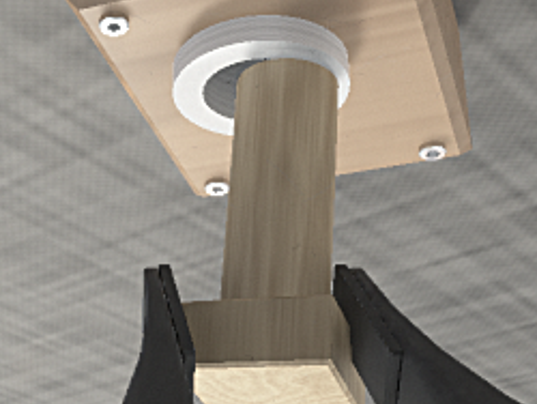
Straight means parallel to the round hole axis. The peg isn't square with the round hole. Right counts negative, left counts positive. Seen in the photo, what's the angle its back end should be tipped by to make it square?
-5°
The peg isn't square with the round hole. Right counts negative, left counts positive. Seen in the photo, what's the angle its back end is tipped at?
5°
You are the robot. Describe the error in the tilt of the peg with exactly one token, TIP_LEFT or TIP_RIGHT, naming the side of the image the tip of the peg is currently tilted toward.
TIP_RIGHT
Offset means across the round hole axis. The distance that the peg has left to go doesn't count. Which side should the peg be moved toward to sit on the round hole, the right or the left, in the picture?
left
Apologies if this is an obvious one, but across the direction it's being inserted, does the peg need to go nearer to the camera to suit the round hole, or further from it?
further
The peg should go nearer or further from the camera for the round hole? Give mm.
Further, 2 mm.
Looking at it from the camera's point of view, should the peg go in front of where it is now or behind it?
behind
